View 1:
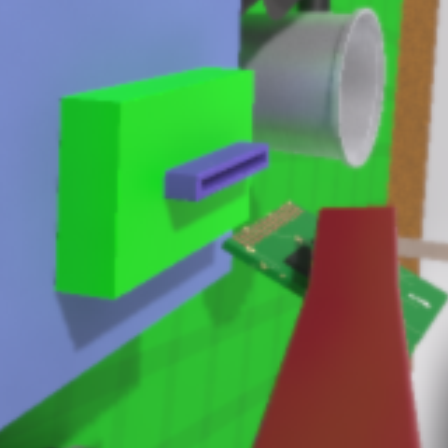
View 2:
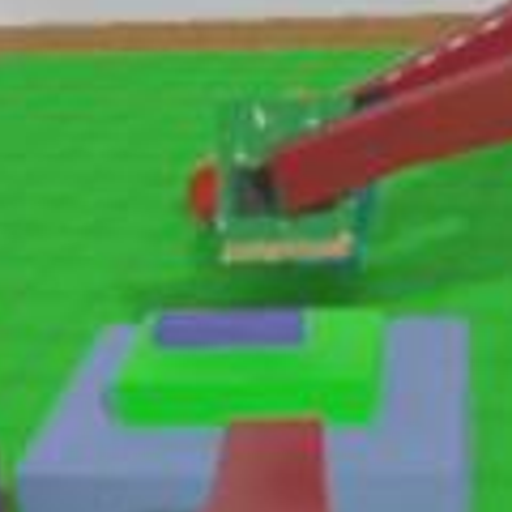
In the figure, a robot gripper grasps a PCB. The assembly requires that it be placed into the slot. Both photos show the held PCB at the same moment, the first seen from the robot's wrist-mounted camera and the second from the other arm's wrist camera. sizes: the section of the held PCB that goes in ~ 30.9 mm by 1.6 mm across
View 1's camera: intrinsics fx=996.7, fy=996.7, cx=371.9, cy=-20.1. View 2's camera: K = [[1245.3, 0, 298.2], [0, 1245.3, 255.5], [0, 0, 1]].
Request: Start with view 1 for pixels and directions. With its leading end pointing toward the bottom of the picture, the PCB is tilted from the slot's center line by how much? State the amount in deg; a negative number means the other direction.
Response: -23
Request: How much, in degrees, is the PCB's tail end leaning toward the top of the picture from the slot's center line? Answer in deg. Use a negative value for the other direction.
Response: -23
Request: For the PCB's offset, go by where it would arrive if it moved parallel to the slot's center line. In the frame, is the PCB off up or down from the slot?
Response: down
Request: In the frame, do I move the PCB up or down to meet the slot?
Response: up
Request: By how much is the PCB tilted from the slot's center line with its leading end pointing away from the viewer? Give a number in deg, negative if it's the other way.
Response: -6
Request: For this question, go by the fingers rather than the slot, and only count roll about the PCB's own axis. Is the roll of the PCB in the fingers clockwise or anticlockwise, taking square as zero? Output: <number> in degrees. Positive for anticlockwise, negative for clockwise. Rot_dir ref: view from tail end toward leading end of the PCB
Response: -16
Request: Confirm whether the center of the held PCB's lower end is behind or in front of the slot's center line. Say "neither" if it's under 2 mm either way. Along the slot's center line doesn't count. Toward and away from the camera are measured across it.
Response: In front
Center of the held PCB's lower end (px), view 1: (257, 222)
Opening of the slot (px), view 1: (236, 170)
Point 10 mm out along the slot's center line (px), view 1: (283, 175)
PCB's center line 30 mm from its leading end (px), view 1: (399, 307)
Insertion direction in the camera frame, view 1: [-0.96, -0.04, 0.28]
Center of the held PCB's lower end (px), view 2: (288, 259)
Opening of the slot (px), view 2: (226, 315)
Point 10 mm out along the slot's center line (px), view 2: (221, 275)
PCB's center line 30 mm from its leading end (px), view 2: (284, 126)
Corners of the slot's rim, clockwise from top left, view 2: (160, 314), (296, 311), (295, 316), (158, 319)
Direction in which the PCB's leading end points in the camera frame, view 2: [0.03, 1.00, -0.01]
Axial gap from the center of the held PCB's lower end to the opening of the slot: 11 mm
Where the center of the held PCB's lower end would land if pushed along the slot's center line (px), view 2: (292, 302)
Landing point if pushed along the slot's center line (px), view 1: (204, 215)
